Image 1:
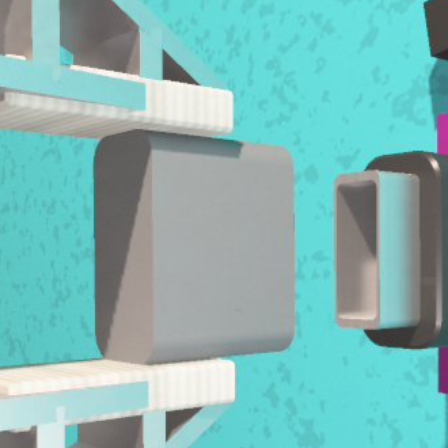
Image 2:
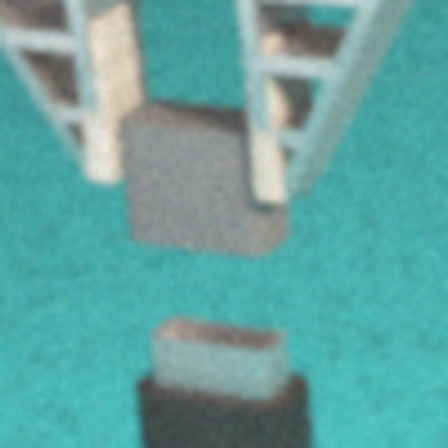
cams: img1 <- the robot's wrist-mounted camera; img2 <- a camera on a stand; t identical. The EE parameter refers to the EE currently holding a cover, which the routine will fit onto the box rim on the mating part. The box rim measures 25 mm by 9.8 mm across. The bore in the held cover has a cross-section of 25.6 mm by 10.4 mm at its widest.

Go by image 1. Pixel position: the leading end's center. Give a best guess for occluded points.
(262, 249)
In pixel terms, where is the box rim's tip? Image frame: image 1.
(356, 250)
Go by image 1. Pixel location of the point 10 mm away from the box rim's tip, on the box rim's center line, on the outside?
(311, 249)
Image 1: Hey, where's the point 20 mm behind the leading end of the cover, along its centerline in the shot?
(146, 248)
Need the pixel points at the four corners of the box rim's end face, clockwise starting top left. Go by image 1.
(333, 174), (379, 169), (379, 330), (334, 326)
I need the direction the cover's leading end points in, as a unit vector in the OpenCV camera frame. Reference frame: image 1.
[0.76, -0.02, 0.65]
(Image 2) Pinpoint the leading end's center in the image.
(210, 237)
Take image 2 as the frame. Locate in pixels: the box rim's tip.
(218, 334)
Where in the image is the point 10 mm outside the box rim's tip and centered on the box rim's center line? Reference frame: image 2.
(214, 285)
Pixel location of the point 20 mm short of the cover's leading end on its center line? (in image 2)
(201, 135)
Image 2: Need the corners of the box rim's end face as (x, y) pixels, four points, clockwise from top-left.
(147, 336), (172, 316), (288, 332), (265, 352)
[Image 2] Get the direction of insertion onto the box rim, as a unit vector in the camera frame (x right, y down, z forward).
[0.03, 0.91, 0.42]
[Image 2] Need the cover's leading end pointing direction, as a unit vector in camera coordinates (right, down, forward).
[0.03, 0.91, 0.42]
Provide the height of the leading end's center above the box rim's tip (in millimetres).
20 mm
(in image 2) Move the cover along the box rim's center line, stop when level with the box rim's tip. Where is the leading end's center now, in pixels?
(218, 334)
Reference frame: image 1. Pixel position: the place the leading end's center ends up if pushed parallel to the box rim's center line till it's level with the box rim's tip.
(356, 250)
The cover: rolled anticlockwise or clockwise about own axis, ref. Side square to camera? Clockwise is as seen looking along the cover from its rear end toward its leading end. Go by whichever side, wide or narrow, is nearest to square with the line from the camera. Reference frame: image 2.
clockwise
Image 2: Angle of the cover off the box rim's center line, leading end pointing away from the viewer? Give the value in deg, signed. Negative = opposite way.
0
